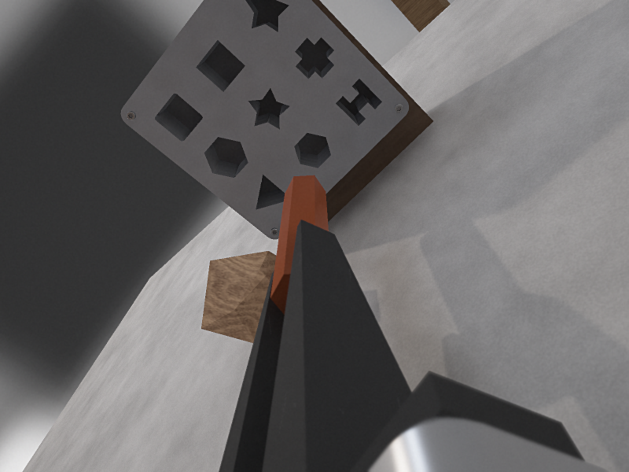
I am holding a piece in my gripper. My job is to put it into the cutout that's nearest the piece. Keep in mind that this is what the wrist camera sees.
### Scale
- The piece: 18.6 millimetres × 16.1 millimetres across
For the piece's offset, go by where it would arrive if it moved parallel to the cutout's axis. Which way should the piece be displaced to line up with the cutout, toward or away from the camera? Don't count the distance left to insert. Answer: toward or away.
toward

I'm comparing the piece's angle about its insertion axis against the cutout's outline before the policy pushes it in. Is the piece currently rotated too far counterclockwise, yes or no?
Yes.

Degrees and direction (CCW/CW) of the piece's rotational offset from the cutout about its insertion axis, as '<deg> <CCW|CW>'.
17 CCW

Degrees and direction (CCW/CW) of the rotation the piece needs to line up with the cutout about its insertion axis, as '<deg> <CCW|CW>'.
17 CW

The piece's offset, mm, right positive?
-4.1 mm

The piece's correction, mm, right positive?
4.1 mm

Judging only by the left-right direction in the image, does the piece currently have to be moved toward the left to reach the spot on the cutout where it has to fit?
No
